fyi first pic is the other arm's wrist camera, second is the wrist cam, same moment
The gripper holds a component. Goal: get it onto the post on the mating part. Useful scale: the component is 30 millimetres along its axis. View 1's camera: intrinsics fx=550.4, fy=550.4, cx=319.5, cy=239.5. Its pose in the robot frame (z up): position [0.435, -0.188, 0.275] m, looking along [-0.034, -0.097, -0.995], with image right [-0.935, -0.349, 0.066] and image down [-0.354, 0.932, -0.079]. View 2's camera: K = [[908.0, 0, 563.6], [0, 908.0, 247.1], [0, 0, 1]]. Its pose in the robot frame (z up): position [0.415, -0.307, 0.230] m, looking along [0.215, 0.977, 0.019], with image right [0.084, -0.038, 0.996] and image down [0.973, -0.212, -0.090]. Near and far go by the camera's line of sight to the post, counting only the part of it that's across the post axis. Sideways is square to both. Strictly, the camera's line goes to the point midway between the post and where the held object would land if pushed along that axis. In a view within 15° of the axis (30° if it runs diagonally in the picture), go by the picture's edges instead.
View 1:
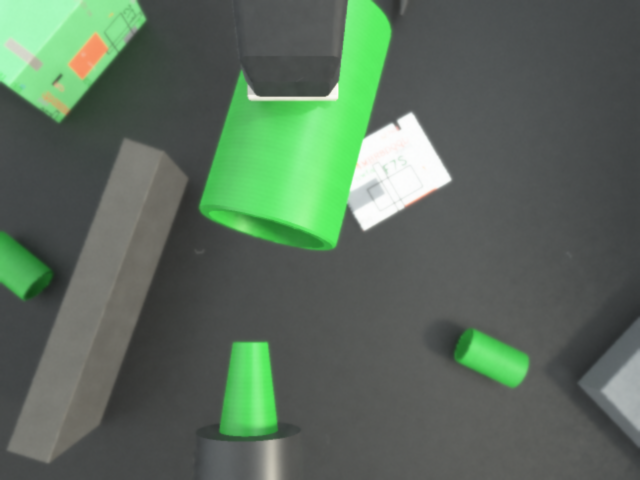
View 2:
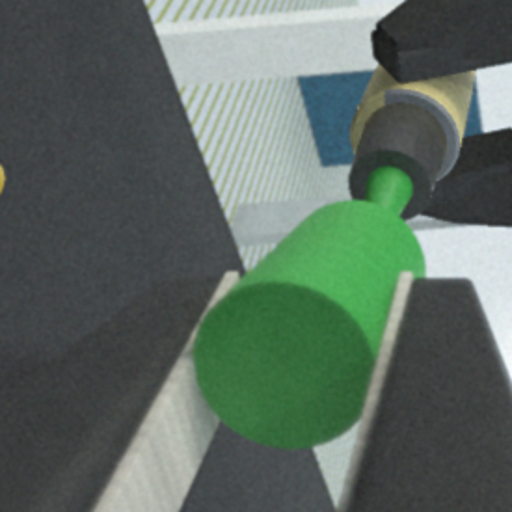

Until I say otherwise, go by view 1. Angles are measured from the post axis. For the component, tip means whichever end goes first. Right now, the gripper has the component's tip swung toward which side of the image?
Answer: Left
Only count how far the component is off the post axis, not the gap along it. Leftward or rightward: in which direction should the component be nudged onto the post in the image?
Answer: Leftward
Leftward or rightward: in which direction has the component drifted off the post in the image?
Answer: Rightward
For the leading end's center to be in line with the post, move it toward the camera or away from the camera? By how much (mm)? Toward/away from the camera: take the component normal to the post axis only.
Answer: away, 0.2 mm
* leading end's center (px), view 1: (267, 230)
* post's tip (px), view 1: (250, 342)
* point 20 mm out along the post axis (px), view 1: (253, 183)
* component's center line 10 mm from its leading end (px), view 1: (288, 156)
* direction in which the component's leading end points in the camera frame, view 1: [-0.25, 0.95, -0.16]
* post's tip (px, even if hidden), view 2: (377, 222)
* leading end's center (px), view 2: (357, 266)
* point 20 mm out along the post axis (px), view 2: (349, 307)
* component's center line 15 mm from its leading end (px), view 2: (325, 311)
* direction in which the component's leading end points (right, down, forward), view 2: [0.02, -0.31, 0.95]
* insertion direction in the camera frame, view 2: [0.00, -0.54, 0.84]
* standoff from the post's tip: 13.9 mm
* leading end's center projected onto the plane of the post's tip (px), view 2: (376, 211)
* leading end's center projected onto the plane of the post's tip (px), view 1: (265, 342)
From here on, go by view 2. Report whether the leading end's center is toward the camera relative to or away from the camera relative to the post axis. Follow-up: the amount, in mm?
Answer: toward, 1.8 mm
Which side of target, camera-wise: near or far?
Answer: Near.
